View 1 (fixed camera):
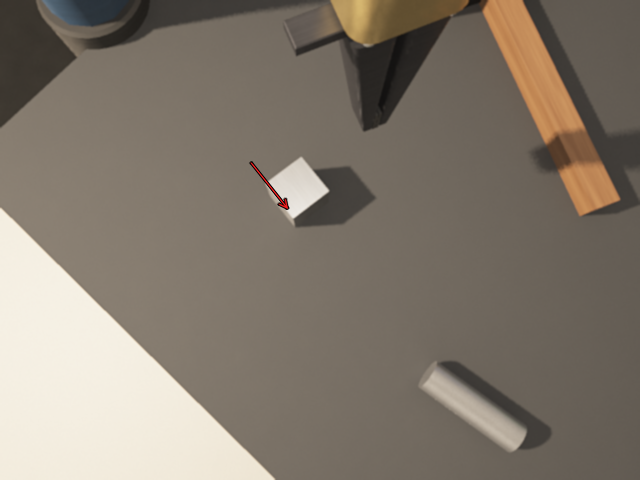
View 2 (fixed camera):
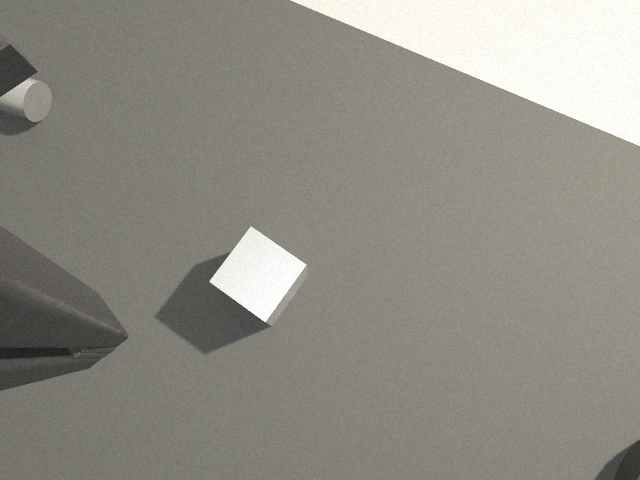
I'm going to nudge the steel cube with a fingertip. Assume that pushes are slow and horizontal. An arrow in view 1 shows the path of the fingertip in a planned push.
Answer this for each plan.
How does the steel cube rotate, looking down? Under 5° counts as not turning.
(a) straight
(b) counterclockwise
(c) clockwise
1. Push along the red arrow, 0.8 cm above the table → b
